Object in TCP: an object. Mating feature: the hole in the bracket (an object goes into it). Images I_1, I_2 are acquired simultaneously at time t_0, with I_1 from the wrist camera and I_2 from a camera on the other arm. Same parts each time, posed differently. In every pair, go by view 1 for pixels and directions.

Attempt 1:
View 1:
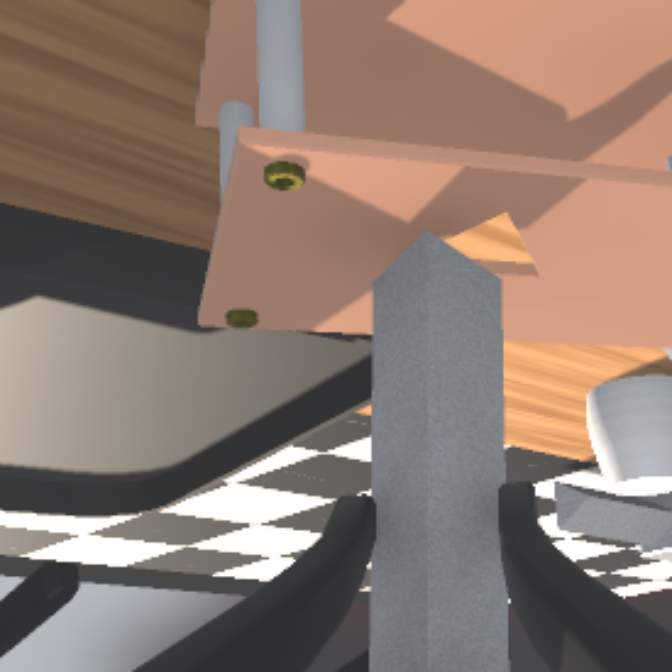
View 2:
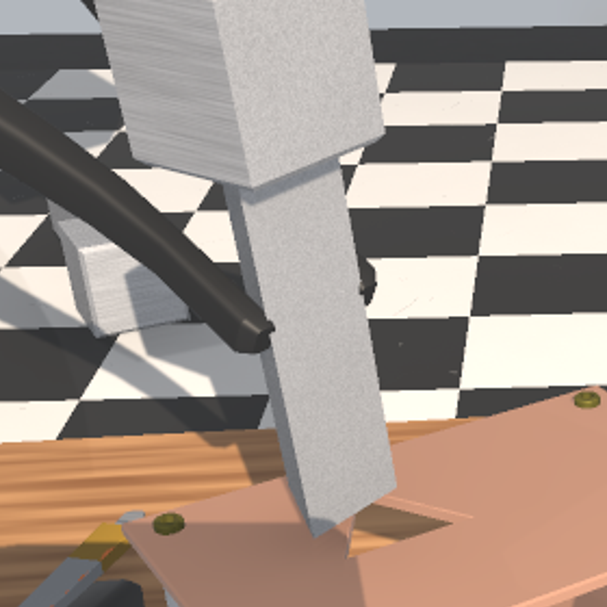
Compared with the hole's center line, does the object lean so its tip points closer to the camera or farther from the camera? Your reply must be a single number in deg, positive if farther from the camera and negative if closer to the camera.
+1

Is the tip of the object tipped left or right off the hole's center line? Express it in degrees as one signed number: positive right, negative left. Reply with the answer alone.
+3

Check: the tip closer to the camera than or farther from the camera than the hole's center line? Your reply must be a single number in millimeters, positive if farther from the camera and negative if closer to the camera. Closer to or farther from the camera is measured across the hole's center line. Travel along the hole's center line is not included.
-5.4

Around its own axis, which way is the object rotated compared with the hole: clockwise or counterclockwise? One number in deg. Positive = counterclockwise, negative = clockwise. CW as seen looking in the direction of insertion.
+19

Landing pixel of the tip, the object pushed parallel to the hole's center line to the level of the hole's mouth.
[432, 237]

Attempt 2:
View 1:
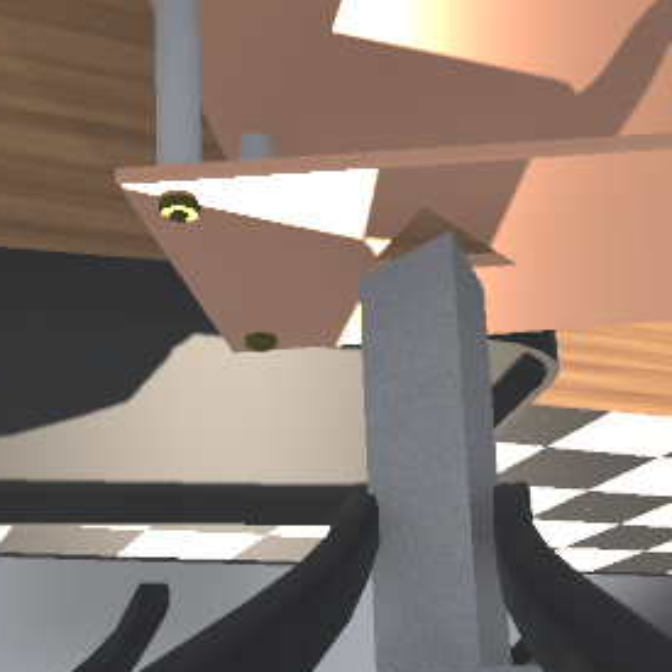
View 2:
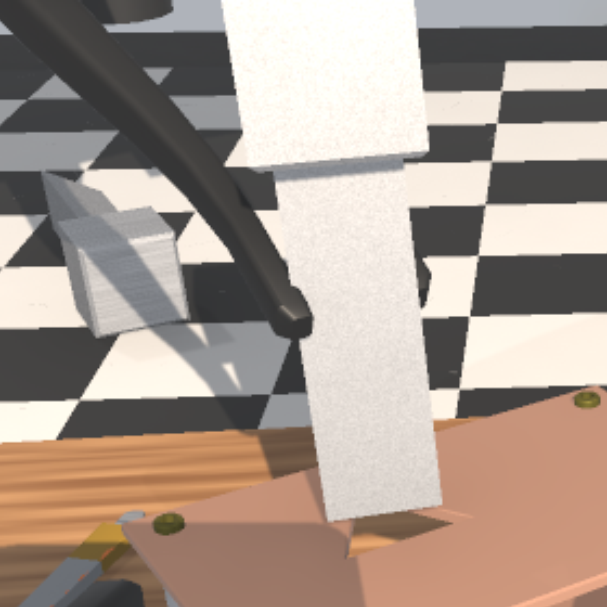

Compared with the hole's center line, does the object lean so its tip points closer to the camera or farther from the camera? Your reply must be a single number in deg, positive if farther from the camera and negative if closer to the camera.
+2

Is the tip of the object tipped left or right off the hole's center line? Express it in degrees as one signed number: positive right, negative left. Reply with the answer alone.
0

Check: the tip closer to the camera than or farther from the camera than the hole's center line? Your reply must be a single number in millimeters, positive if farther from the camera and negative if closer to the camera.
-1.8

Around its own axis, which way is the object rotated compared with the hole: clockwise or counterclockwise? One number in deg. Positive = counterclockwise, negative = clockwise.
-19

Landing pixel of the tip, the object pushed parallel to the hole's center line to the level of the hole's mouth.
[430, 244]

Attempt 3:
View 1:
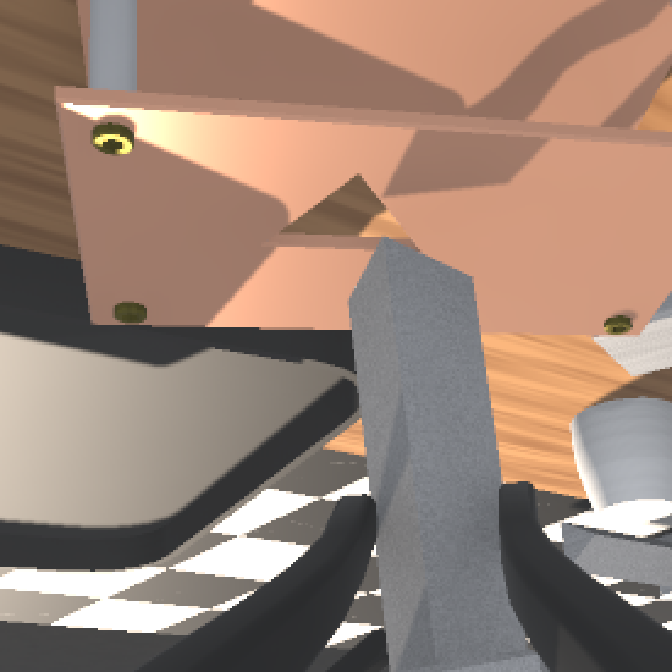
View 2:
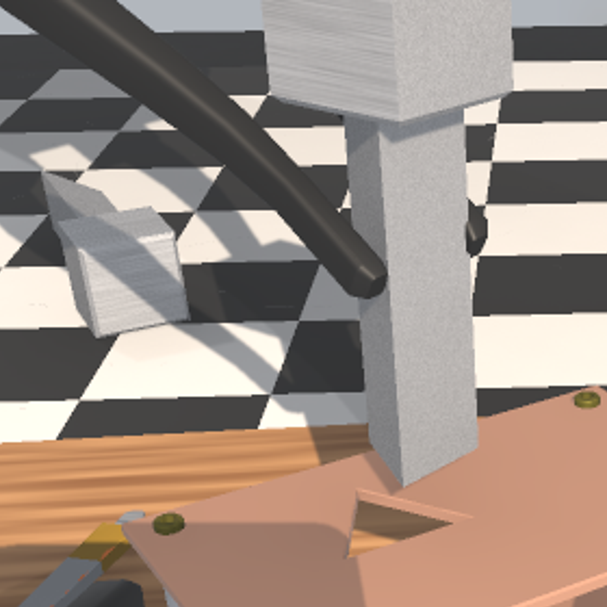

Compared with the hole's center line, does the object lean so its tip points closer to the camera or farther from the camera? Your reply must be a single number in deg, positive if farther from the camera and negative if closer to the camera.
0

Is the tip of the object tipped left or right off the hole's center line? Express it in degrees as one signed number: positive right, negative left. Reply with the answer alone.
-3

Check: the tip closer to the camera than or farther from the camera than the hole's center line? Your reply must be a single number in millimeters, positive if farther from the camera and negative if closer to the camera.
-1.1

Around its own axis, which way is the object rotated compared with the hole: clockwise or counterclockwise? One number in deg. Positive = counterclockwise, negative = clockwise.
+22

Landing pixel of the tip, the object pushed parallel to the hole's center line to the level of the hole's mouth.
[397, 219]

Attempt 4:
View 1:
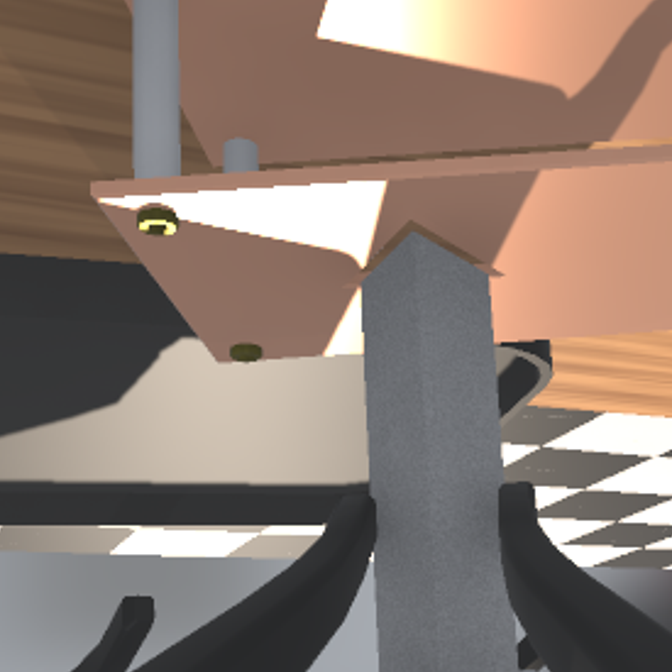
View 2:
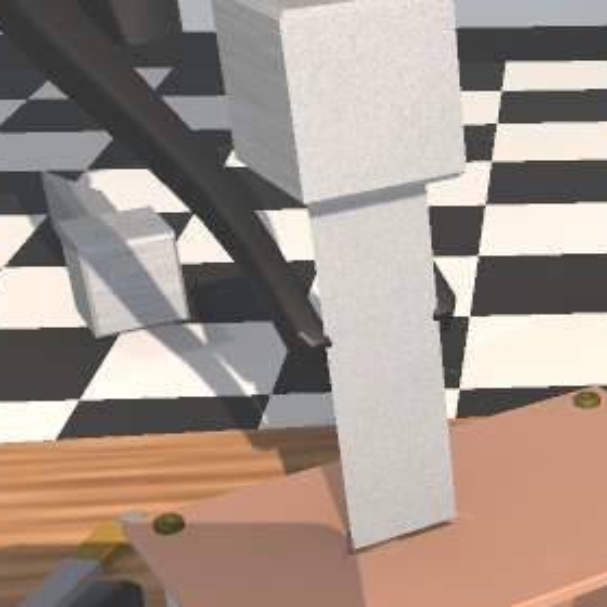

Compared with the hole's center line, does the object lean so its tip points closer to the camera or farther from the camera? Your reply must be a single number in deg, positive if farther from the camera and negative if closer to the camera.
0

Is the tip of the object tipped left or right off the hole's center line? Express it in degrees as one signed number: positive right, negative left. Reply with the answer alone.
0

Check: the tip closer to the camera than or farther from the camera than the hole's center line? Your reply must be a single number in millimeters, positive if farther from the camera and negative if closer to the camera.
0.0

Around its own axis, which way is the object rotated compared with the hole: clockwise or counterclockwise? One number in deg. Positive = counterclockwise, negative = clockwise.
0

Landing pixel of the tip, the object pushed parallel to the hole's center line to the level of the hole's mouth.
[420, 262]
